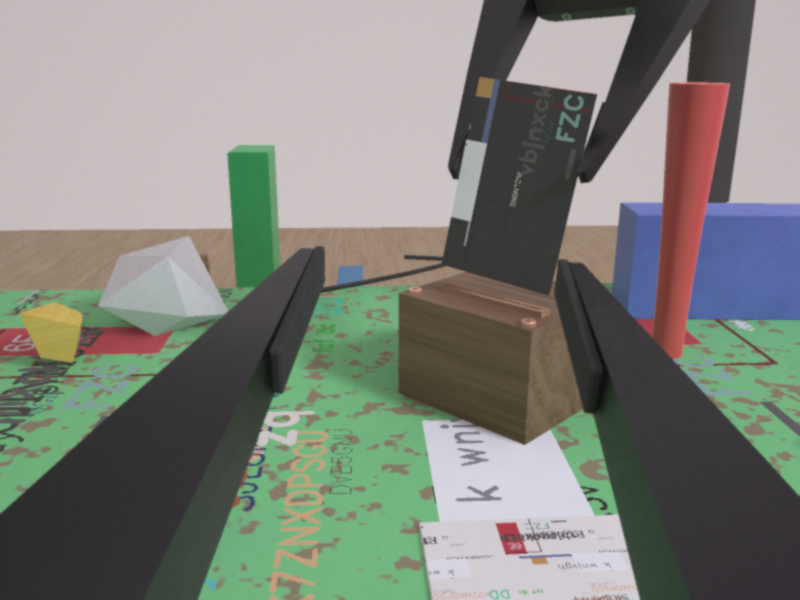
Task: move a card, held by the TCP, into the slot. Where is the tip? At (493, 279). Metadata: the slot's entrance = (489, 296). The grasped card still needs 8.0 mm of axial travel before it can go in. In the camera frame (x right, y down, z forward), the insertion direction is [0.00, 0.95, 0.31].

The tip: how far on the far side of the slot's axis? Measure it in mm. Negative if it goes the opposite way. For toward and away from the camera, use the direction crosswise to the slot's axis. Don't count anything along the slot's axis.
-0.5
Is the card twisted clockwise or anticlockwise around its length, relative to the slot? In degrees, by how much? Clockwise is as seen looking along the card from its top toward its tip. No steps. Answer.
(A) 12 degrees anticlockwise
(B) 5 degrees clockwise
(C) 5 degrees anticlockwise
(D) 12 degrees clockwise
A
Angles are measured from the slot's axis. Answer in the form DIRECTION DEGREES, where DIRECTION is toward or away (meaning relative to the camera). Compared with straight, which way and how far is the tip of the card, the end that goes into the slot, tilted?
toward 6
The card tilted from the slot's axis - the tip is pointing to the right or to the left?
left
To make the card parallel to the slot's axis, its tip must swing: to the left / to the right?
right
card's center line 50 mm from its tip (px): (517, 169)
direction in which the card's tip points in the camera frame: [-0.18, 0.96, 0.23]
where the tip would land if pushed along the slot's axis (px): (492, 296)
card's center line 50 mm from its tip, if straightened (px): (498, 168)
